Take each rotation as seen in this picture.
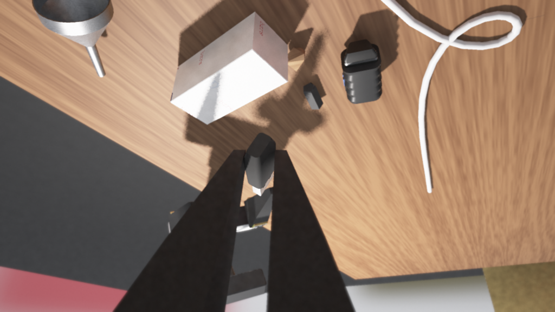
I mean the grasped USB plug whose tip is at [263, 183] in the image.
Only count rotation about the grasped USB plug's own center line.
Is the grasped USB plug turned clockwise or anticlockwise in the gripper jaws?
Clockwise

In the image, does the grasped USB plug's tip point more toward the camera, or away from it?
Away

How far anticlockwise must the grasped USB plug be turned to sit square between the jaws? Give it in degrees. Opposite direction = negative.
29
